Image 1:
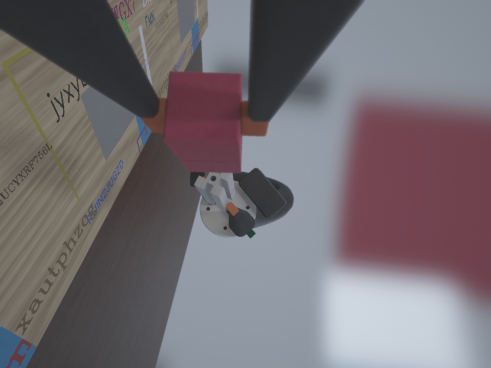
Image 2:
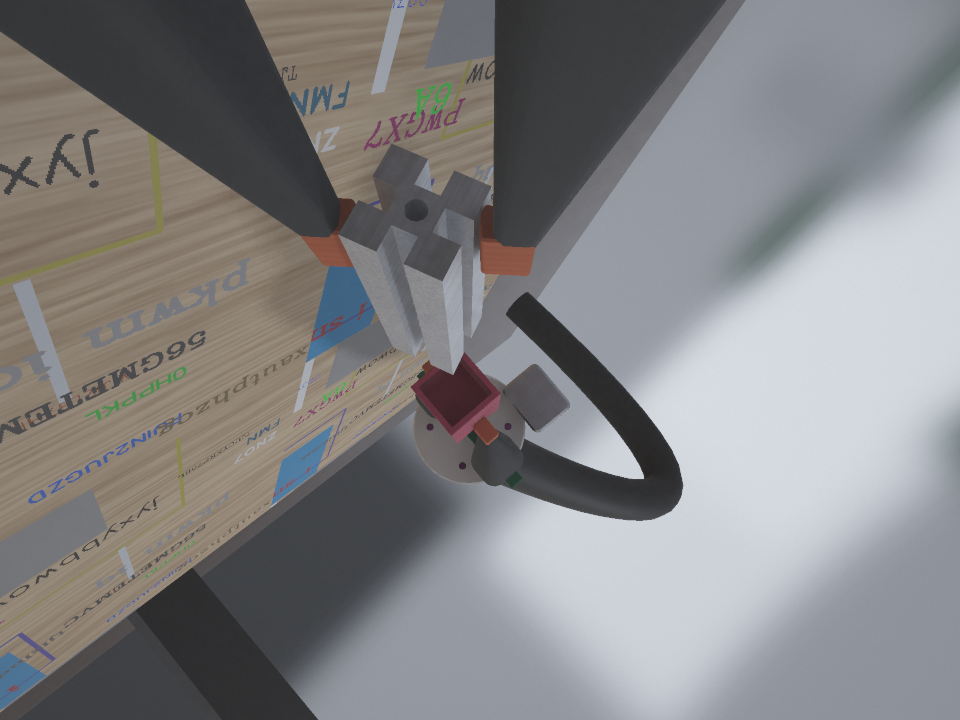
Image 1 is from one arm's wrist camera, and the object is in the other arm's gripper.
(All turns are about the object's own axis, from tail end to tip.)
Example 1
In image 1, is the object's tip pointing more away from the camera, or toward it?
Toward
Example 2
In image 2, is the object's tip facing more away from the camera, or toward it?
Away
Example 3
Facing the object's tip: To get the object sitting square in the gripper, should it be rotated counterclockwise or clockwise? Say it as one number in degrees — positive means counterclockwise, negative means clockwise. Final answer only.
-22
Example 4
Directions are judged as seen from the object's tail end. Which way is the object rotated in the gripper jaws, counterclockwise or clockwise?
Clockwise
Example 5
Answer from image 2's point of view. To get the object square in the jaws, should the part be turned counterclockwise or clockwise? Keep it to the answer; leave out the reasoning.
Counterclockwise
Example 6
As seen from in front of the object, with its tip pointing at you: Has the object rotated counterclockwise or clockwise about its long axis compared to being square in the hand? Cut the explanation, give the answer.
Counterclockwise
